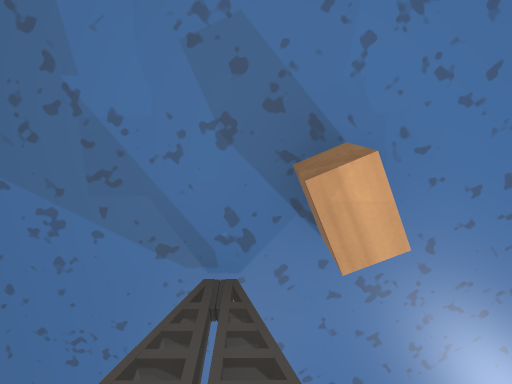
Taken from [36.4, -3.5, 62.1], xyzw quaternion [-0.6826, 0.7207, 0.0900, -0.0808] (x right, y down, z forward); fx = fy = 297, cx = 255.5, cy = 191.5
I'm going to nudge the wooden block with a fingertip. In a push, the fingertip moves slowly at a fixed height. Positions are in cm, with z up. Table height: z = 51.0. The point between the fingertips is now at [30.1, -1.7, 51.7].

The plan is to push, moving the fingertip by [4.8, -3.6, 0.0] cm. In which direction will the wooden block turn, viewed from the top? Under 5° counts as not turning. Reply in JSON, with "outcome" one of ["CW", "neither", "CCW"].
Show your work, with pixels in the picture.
The push goes from [220, 285] to [311, 159].
In the picture, it goes mostly up.
The center of mass is at [344, 202]. Projected to the push's height, it's at [338, 196].
The push's line passes left of the center of mass.
Pushing up, left of the center of mass, turns it clockwise.
Answer: {"outcome": "CW"}
